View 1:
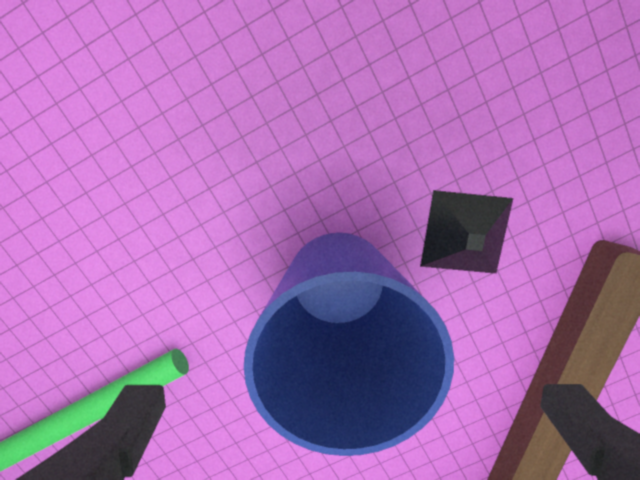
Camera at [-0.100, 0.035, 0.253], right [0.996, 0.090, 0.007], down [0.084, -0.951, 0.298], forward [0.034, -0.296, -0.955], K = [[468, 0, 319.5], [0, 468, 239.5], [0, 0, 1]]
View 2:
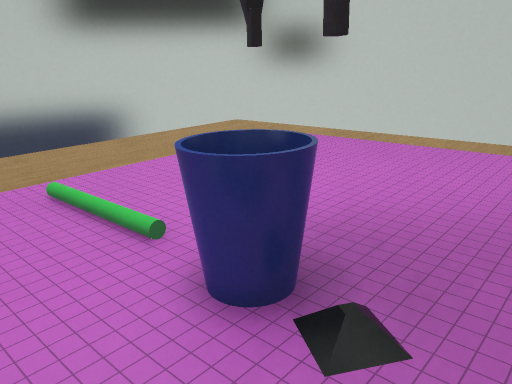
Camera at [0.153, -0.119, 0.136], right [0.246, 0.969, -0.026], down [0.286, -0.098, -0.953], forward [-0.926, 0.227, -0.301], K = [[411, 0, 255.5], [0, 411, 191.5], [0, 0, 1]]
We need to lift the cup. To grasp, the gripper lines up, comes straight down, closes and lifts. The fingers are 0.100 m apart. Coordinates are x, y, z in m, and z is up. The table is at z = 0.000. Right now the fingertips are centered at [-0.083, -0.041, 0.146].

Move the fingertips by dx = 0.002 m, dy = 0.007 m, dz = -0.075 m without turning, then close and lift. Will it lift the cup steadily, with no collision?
No

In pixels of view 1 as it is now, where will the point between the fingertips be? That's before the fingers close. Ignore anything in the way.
[346, 269]

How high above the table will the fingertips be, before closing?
0.071 m

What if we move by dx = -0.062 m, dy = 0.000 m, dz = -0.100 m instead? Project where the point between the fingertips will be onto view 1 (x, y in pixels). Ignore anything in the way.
[205, 253]

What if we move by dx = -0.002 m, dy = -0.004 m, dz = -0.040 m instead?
[338, 334]

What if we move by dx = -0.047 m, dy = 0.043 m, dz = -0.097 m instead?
[239, 165]

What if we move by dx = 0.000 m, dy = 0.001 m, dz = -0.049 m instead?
[343, 309]
